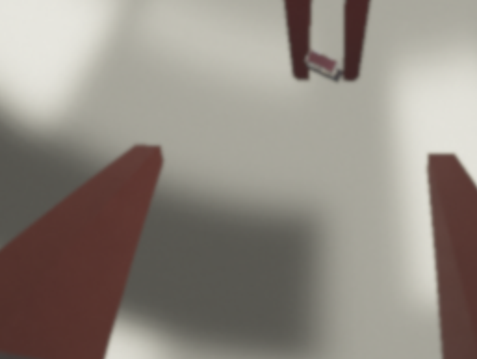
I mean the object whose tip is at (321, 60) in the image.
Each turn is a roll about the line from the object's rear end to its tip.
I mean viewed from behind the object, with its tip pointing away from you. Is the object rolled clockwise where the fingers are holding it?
No
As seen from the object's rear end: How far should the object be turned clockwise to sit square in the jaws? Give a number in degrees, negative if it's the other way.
24
